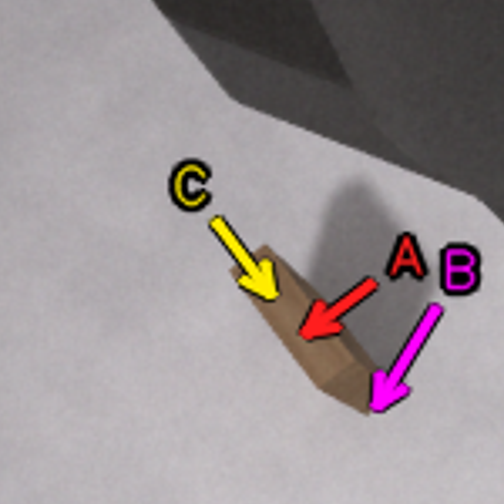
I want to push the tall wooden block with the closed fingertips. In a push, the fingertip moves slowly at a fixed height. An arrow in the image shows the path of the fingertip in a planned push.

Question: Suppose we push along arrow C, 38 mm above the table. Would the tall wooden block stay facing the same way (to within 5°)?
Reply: Yes
